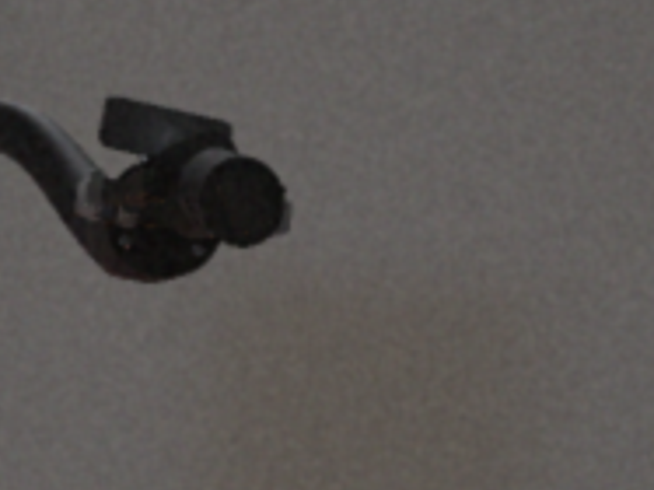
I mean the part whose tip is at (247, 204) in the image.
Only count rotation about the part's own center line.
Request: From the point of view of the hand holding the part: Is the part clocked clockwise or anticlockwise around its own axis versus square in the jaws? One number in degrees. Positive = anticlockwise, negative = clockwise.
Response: -31
